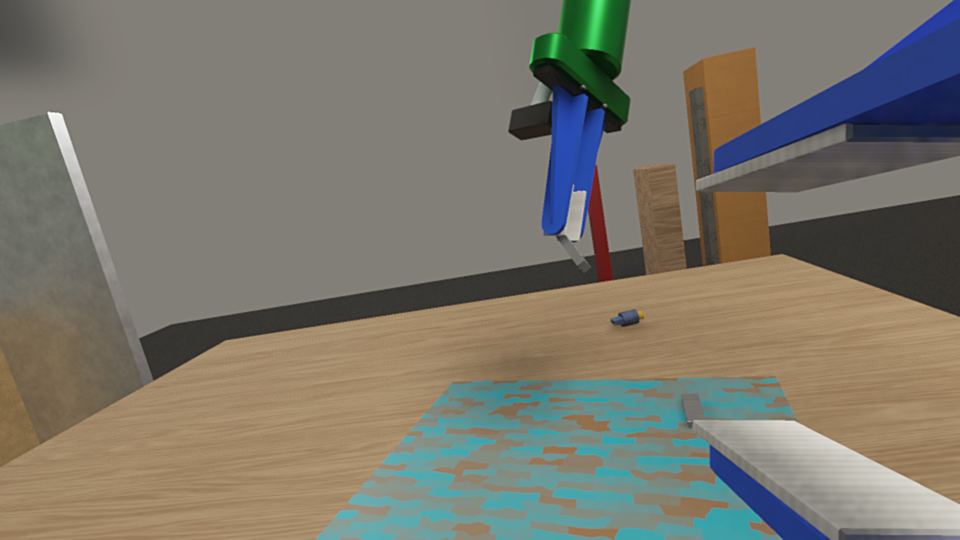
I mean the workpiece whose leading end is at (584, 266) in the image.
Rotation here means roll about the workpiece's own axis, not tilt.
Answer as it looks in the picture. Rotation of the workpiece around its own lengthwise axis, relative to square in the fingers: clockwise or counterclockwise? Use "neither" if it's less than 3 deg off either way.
clockwise
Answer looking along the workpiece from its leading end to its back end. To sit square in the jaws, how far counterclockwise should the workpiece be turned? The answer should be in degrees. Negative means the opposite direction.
15
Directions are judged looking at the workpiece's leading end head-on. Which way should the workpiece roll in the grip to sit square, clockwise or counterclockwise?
counterclockwise
